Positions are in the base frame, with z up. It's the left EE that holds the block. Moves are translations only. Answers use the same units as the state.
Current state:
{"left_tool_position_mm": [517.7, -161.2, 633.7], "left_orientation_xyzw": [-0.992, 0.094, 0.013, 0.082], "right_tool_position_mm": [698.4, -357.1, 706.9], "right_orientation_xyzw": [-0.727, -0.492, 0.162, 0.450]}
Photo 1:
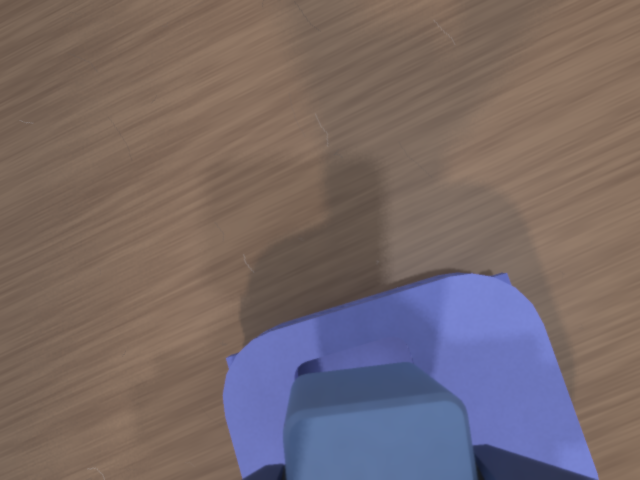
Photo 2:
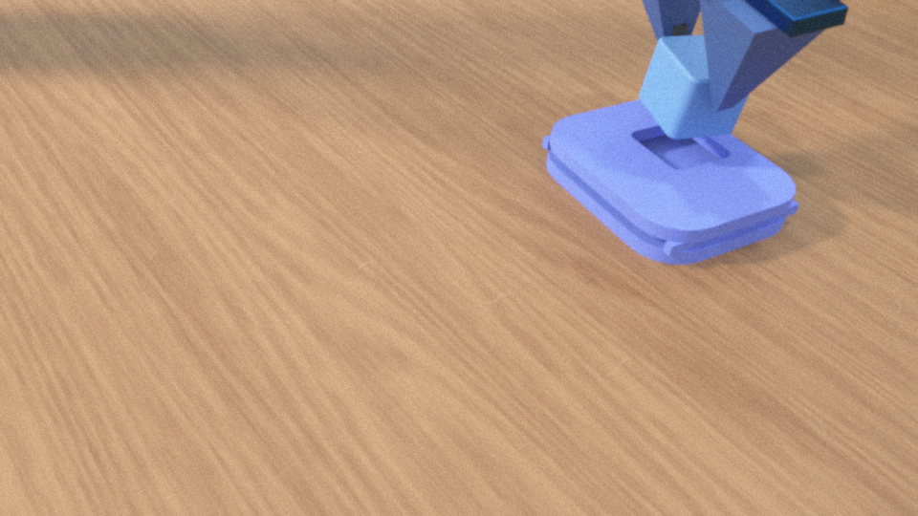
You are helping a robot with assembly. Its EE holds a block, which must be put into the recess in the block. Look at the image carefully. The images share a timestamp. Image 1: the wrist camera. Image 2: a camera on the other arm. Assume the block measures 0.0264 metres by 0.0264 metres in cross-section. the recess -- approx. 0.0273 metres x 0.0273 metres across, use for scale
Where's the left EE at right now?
[517.7, -161.2, 633.7]
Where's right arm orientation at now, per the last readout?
[-0.727, -0.492, 0.162, 0.450]
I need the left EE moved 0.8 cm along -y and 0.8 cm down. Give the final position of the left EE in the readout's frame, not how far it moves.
[517.7, -169.2, 625.7]
